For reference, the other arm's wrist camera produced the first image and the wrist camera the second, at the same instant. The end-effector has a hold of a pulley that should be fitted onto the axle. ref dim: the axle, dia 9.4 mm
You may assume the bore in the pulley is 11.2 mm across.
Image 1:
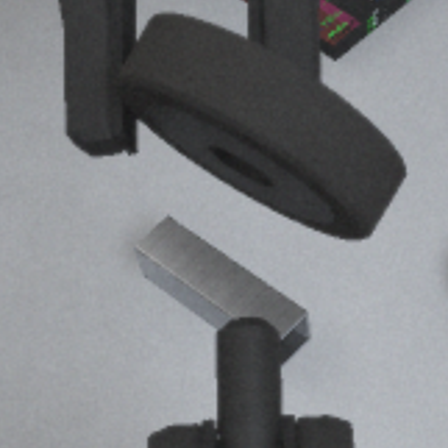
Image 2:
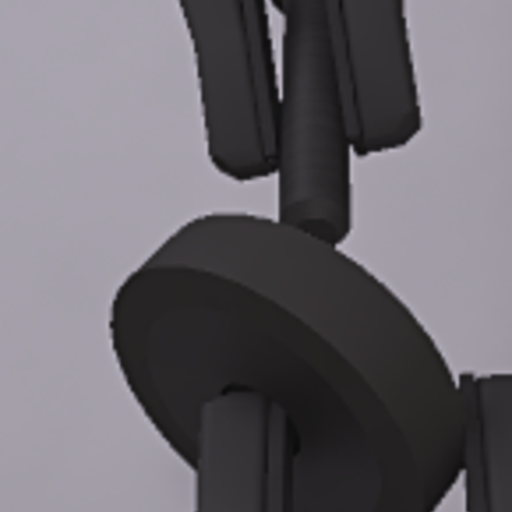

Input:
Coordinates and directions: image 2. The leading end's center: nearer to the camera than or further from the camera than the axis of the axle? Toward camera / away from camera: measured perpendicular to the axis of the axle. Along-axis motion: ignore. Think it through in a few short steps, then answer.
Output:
Image 2: leading end at [311, 363], axle at [314, 234]
Image 1: leading end at [240, 166], axle at [247, 322]
Let g be the gap along the axis, d the offset away from image 2's camera, and s the offset to the right in image 2
s ≈ -0.3 mm
In image 2 it looks 14.8 mm out along the axis: 0.71 g + 0.71 d = 14.8
In image 1 it looks 22.6 mm out along the axis: 0.96 g - 0.25 d - 0.08 s = 22.6
Solving: g = 23.0 mm, d = -2.1 mm
Final answer: Nearer
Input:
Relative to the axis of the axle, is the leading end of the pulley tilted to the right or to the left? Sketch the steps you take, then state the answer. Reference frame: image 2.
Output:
Leading end at [311, 363]
10 mm back along its center line: [261, 420]
If it were straight, that would be at [311, 433]
The difference has a component of 50.2 px to the left
At about 8.93 px/mm, that's 50.2 / 8.93 = 5.6 mm
Its back end leans asin(5.6 / 10) = 34° that way, so its leading end points to the right
Final answer: Right
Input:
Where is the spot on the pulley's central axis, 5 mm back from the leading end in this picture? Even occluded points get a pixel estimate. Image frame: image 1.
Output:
[258, 136]
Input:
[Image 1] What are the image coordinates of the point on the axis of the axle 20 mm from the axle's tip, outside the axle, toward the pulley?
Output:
[243, 190]
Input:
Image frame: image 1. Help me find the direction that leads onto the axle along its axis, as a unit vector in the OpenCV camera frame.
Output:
[0.02, 0.99, -0.14]
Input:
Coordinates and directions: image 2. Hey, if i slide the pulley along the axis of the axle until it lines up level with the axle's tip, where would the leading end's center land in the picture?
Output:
[312, 223]
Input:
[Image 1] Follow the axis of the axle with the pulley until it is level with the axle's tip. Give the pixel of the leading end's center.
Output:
[245, 319]
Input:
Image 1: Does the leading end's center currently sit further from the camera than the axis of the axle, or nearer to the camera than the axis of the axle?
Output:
Nearer
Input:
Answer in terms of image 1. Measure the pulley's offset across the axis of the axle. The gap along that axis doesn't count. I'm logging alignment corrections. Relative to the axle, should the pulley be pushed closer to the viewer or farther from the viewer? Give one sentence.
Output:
It should be pushed farther from the viewer.
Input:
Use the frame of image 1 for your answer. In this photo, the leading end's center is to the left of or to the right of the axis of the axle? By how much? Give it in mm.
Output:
0.3 mm left
